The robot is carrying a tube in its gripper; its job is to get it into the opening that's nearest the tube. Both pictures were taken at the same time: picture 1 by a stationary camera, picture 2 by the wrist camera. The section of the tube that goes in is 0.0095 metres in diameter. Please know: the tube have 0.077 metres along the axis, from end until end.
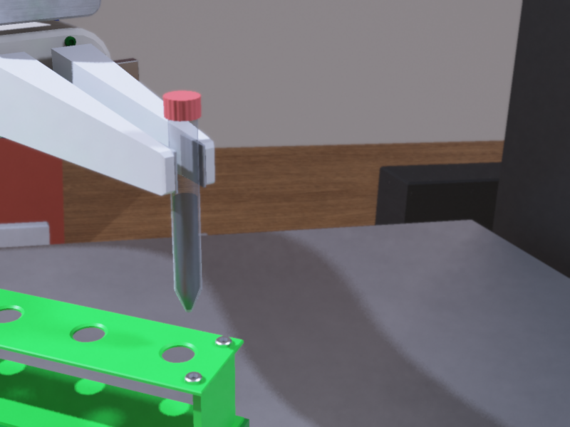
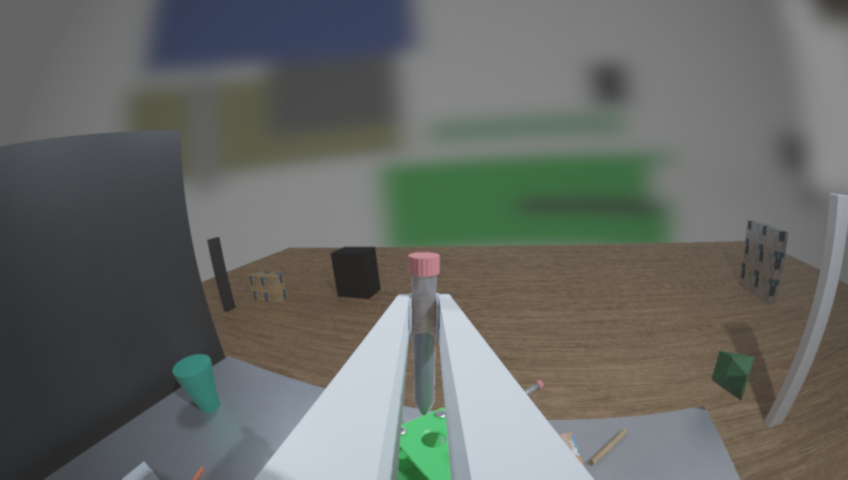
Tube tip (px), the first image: (188, 310)
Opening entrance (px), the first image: (178, 352)
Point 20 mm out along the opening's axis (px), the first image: (176, 302)
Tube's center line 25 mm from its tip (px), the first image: (186, 246)
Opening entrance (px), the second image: (432, 438)
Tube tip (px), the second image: (424, 414)
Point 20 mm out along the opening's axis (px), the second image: (433, 409)
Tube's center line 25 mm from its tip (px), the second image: (424, 372)
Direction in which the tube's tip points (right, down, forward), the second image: [0.00, 0.99, 0.15]
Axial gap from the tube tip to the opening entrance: 16 mm
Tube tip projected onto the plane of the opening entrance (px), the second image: (424, 437)
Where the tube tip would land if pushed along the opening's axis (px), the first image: (190, 349)

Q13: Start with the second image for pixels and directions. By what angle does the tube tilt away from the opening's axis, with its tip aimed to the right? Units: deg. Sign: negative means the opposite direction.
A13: 0

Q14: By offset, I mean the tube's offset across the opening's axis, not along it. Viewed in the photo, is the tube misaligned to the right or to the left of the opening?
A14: Left
